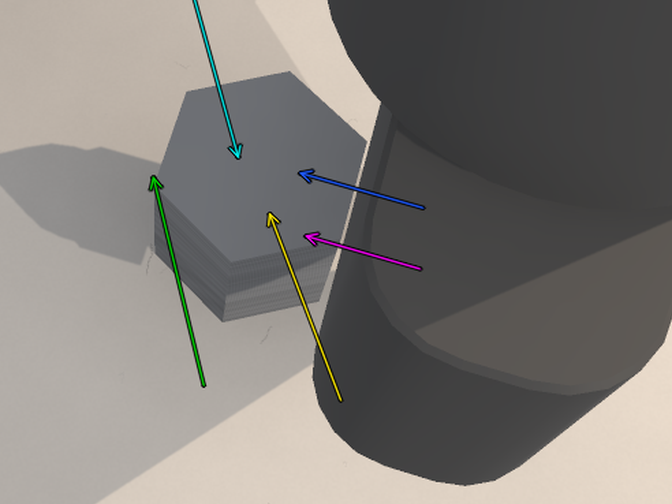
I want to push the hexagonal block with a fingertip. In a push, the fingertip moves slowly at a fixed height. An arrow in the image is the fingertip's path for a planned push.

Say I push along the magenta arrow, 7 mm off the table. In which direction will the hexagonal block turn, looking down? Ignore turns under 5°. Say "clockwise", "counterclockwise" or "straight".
straight
